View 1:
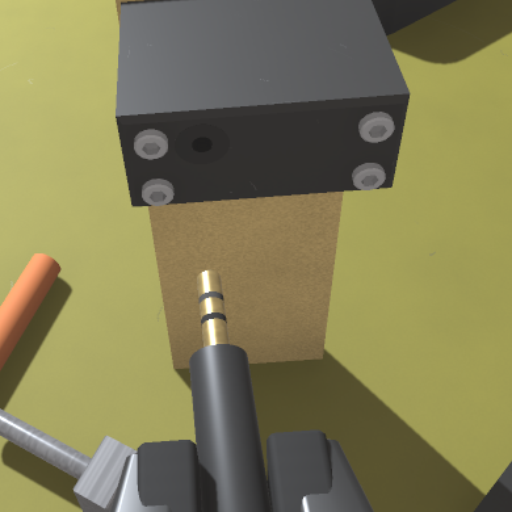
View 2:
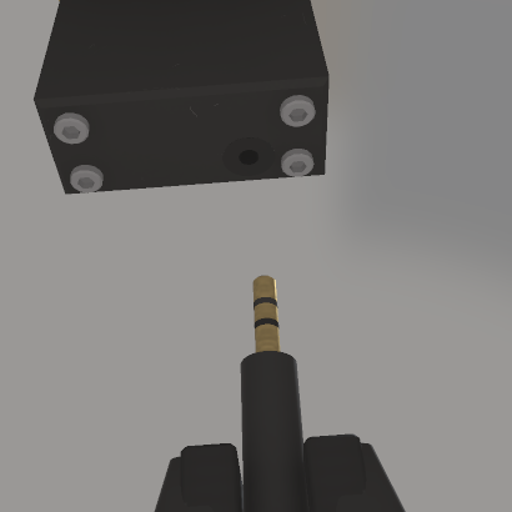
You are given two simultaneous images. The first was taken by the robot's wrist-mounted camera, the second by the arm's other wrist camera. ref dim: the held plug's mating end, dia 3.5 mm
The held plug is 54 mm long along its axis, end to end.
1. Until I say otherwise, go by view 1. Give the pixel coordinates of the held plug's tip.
[208, 275]

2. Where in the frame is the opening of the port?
[202, 144]

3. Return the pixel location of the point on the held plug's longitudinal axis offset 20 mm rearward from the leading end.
[223, 402]

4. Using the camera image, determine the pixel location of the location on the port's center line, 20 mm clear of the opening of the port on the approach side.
[209, 234]

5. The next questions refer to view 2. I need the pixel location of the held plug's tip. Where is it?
[264, 279]

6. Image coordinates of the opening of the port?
[248, 157]

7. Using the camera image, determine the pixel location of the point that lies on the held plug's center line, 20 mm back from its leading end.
[270, 406]

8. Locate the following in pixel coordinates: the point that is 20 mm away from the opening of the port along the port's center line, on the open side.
[256, 242]

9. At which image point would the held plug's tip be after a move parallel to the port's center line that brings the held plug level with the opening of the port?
[252, 156]

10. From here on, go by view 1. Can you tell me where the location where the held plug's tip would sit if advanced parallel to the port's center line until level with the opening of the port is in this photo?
[198, 145]

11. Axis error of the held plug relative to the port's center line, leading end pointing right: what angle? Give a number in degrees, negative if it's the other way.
-2

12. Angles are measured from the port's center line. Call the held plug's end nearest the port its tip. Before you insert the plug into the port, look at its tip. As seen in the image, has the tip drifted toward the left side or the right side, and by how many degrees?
The left side, 2 degrees

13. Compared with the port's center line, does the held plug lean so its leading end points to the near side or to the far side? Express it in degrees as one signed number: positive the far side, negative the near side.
2

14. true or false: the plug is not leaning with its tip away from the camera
false

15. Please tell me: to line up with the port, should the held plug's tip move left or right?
Right

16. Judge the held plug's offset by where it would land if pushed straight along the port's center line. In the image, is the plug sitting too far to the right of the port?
No

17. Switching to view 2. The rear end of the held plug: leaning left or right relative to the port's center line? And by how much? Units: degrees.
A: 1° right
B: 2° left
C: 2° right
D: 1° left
B

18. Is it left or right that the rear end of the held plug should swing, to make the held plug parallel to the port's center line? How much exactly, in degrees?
Right, 2°

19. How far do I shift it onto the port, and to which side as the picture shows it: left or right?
0.6 mm to the left

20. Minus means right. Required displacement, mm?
0.6 mm
